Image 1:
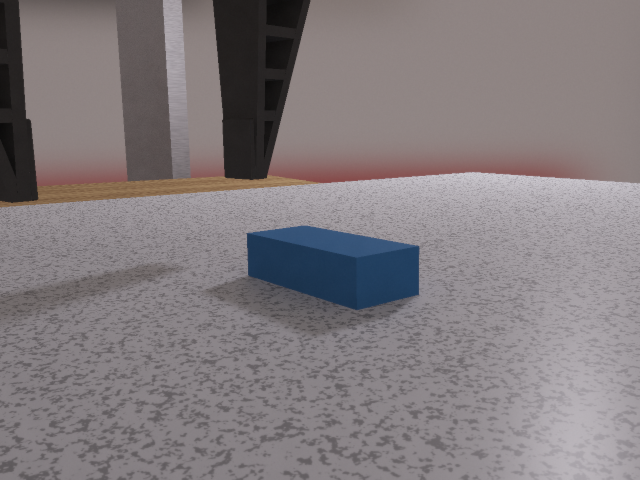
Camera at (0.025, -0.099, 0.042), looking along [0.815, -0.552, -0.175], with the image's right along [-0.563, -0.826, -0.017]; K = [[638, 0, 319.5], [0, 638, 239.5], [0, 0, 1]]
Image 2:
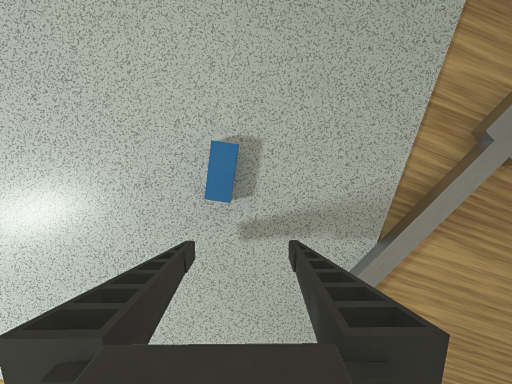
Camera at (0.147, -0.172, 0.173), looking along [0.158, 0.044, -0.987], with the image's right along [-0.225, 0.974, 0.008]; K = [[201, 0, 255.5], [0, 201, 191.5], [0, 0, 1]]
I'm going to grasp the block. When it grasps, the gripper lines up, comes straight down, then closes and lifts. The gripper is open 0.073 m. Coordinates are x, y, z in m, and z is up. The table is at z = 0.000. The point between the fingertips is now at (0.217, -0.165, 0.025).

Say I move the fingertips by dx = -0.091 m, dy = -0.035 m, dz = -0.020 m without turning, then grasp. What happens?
The fingers miss it, and close on air.

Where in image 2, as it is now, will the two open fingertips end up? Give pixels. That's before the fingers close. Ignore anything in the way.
(178, 124) and (270, 124)

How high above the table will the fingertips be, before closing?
0.005 m
